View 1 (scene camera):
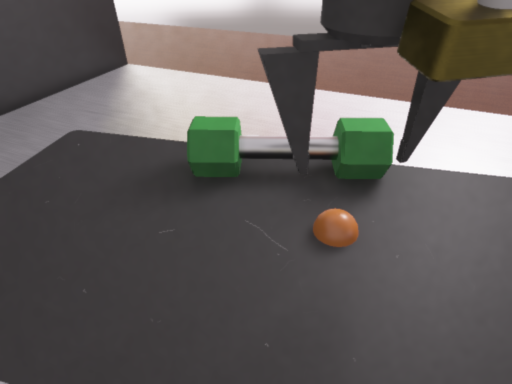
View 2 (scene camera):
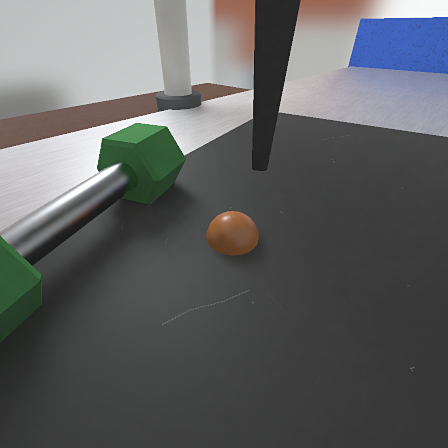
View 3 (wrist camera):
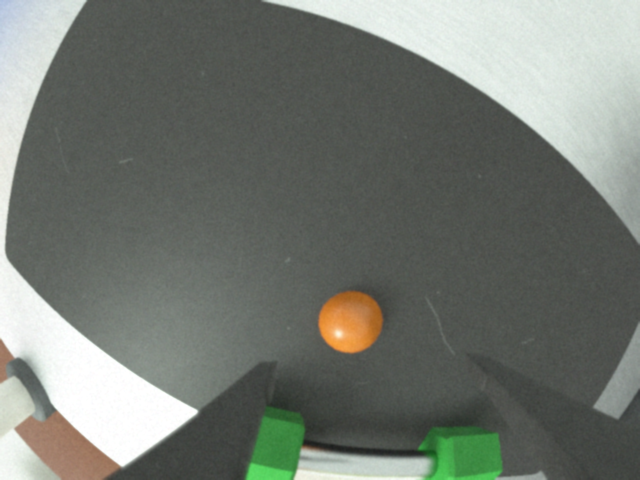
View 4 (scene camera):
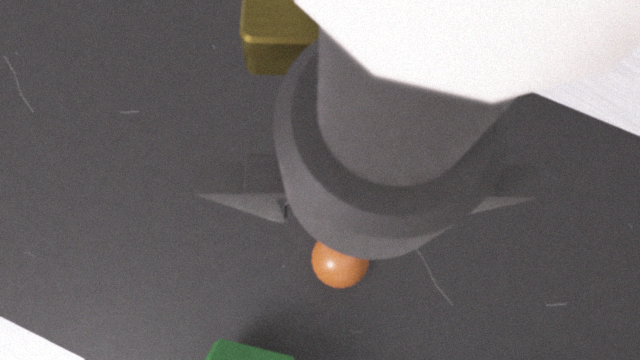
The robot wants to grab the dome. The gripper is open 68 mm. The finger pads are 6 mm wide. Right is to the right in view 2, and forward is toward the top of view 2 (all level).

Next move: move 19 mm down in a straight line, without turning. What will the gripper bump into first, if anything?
Nothing
